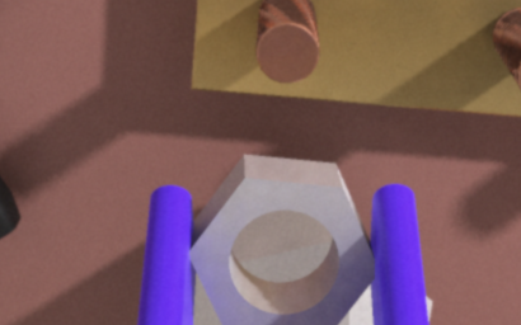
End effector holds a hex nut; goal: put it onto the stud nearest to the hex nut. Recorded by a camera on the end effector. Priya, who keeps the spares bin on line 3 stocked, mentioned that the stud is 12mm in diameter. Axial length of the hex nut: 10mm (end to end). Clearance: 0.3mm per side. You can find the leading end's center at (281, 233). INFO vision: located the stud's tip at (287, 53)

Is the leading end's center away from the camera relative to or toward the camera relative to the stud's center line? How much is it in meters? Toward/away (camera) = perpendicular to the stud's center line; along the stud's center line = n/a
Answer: Away, 0.0001 m
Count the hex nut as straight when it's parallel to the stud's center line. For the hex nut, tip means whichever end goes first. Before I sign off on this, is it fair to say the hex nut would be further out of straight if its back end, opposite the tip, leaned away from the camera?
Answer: No
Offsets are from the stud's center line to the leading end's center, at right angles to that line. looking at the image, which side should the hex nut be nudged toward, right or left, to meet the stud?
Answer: right
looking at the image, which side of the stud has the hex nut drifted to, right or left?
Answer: left
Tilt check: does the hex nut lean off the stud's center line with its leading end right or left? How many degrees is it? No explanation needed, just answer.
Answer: Left, 2 degrees
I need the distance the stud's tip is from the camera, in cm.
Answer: 23.9 cm
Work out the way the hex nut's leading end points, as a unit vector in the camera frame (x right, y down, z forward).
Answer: [-0.04, -0.23, 0.97]
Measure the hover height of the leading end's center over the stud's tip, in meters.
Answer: 0.0836 m
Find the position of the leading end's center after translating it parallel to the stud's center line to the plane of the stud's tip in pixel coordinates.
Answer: (280, 54)
